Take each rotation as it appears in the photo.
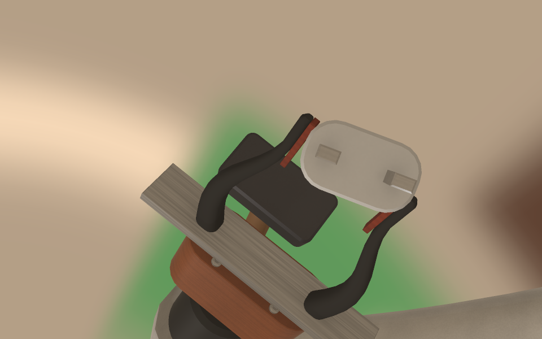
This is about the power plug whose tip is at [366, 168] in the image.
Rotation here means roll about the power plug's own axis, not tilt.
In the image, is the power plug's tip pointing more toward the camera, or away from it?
Toward
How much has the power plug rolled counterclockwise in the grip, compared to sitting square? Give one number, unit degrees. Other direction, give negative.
18
